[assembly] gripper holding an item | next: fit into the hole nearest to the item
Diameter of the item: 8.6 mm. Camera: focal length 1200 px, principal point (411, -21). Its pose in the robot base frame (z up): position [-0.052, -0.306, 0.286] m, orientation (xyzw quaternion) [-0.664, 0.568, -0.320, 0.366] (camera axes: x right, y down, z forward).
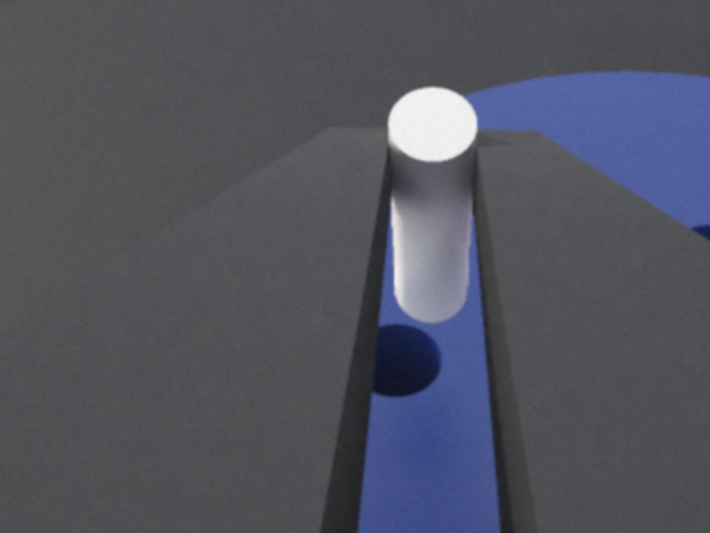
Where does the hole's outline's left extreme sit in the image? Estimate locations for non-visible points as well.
(350, 358)
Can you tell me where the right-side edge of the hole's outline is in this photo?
(442, 360)
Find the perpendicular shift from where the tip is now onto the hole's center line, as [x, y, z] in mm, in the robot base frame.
[-0.6, 4.2, 0.0]
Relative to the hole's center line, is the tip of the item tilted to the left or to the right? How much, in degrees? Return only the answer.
Right, 1°
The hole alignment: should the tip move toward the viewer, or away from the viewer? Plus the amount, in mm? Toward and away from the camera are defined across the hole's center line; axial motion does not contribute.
0.0 mm
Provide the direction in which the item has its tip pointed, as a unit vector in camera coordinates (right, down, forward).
[0.01, 0.66, 0.75]
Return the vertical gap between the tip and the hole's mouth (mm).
12.0 mm
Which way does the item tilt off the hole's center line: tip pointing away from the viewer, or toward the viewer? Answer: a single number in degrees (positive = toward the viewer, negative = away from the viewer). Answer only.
-17
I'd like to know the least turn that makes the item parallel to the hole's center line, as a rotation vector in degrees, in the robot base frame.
[-2, 17, 0]
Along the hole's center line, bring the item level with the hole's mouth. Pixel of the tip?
(429, 360)
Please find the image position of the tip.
(431, 292)
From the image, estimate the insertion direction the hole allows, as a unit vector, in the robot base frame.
[0.00, 0.00, -1.00]
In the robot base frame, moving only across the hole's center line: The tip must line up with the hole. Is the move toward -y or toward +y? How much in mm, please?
+y, 4.2 mm
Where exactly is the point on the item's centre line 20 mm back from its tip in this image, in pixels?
(432, 207)
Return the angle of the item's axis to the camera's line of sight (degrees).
27°
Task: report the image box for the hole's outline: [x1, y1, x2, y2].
[350, 324, 442, 397]
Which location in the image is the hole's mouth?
(396, 359)
